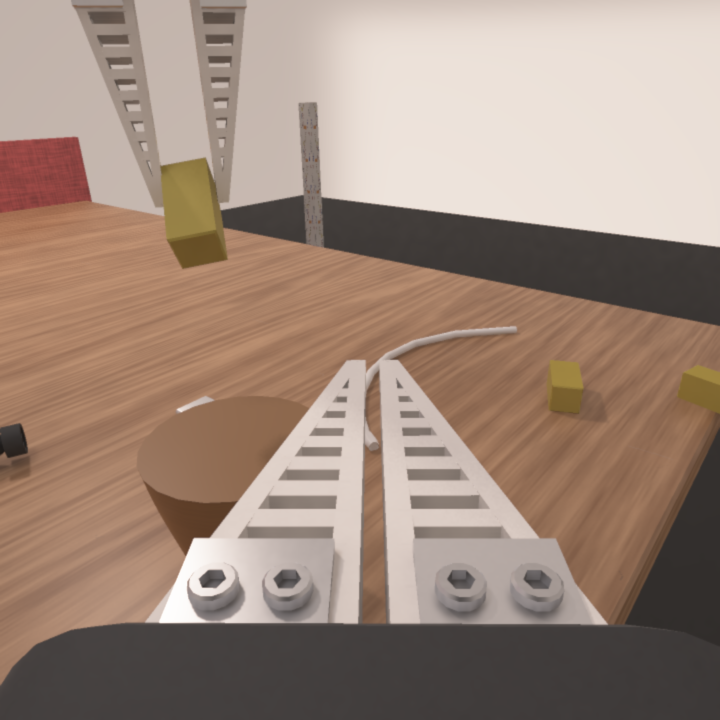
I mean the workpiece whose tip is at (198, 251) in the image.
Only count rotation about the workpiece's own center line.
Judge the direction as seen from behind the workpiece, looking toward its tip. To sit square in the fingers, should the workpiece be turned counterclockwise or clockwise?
counterclockwise
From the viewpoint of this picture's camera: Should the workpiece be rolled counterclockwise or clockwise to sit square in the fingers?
clockwise
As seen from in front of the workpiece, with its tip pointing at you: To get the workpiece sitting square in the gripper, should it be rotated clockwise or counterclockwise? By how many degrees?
clockwise, 10°
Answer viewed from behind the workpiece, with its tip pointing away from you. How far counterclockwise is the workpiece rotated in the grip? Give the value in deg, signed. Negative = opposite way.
-10
